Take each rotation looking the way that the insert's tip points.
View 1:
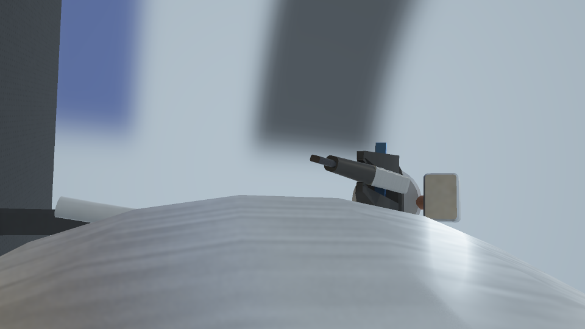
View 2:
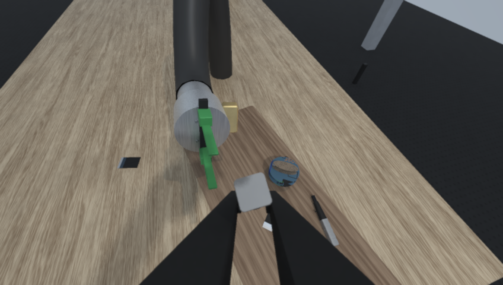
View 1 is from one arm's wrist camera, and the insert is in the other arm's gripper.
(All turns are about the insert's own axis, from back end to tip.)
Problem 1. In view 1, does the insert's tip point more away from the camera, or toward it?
Toward

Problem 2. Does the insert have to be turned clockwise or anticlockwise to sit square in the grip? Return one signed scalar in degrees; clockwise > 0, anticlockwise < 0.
16

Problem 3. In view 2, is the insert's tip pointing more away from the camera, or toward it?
Away
